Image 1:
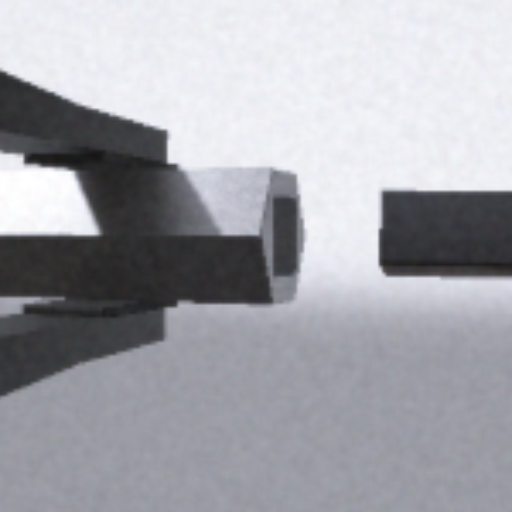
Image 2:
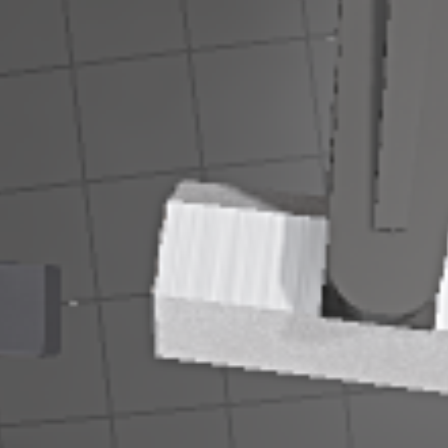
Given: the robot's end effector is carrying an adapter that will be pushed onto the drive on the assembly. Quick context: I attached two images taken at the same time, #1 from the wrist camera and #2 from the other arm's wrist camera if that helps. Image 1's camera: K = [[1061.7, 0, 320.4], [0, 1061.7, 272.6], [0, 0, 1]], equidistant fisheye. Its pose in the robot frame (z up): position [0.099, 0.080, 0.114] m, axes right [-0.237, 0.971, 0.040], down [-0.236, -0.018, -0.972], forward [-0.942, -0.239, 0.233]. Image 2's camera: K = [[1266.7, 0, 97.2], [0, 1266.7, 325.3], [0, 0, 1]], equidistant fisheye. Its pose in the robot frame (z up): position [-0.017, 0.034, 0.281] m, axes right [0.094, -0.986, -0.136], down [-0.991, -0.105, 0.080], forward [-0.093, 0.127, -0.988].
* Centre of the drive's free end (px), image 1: (383, 234)
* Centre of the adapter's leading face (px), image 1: (285, 236)
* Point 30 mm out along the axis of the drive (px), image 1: (157, 231)
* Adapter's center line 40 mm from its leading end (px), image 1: (8, 234)
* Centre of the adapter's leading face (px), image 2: (166, 266)
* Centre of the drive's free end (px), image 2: (53, 310)
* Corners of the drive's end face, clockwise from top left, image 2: (45, 263), (61, 267), (60, 354), (43, 357)
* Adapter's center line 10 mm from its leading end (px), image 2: (261, 277)
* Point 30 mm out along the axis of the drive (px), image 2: (341, 316)
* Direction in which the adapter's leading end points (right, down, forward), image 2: [-0.98, -0.12, 0.17]
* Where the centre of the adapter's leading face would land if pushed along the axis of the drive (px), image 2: (56, 265)
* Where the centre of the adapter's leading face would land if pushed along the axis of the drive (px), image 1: (379, 237)

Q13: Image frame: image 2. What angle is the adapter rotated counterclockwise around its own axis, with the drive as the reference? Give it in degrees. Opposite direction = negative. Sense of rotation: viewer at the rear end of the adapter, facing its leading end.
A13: -11

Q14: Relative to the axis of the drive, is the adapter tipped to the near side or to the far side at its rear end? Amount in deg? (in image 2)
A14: Near side, 1°

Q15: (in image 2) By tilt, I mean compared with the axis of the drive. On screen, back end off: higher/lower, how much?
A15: Lower, 6°

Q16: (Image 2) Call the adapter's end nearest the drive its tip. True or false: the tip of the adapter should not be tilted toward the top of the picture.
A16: True

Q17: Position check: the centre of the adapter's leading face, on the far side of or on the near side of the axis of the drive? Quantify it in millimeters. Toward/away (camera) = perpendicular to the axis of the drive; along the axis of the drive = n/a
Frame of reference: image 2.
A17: Far side, 1.5 mm

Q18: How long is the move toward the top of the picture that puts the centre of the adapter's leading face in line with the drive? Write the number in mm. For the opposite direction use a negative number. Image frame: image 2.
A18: -4.8

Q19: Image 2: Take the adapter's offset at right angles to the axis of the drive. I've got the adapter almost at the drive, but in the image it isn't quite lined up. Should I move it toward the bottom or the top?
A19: bottom
